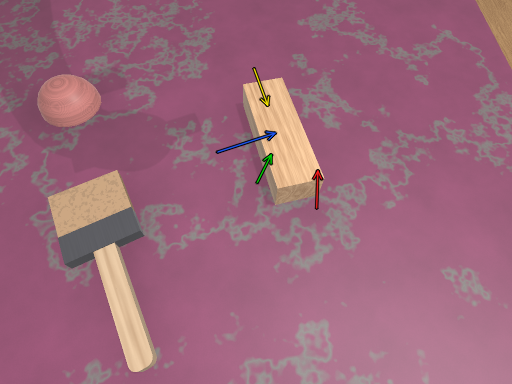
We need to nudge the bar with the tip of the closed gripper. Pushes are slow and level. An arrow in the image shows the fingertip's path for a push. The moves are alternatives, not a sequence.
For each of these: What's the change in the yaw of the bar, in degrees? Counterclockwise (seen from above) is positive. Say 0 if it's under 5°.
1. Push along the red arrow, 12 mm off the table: 12
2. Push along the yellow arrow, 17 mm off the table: 0
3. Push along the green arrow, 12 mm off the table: 12
